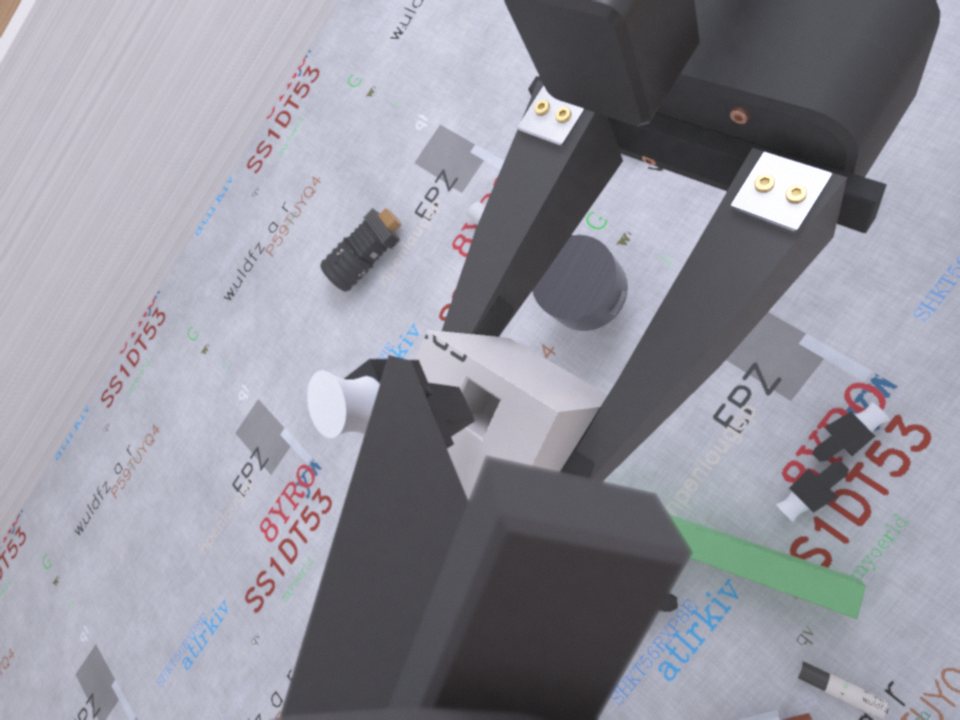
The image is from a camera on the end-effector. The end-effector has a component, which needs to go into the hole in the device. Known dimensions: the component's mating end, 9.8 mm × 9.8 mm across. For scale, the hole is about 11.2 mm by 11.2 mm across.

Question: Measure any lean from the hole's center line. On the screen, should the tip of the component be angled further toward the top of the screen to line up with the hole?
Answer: Yes
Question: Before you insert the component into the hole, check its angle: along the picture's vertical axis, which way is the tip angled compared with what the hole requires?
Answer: Down
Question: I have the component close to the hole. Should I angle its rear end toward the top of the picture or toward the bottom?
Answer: Bottom
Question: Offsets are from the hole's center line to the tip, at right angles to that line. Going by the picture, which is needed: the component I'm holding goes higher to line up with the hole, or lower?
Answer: higher
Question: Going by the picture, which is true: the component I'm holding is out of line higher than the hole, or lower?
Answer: lower
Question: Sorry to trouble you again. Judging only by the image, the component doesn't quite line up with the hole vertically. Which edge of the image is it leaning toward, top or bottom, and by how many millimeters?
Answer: Bottom, 1.2 mm
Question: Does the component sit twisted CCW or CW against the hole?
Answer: It sits twisted 30.6° CW.
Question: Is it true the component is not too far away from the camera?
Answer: No
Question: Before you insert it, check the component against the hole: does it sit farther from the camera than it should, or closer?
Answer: Farther
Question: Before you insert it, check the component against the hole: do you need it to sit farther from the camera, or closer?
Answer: Closer
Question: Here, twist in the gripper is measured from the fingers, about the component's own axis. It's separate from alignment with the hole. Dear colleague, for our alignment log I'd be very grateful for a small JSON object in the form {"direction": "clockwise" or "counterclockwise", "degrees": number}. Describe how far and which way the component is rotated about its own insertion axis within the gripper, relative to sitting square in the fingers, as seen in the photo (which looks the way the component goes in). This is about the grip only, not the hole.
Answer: {"direction": "clockwise", "degrees": 30.0}
